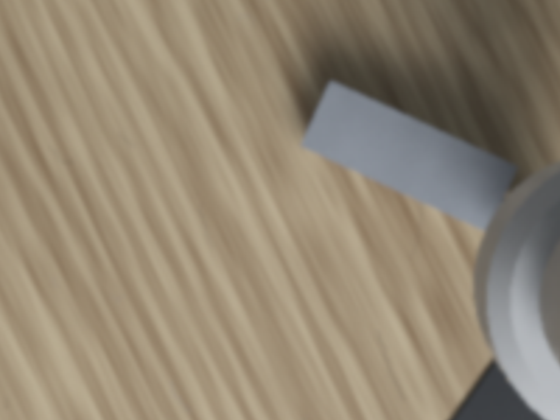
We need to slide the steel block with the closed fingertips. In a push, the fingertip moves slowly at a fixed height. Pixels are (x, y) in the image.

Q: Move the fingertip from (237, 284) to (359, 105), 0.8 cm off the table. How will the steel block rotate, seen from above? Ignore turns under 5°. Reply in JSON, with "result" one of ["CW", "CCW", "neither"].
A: {"result": "CW"}
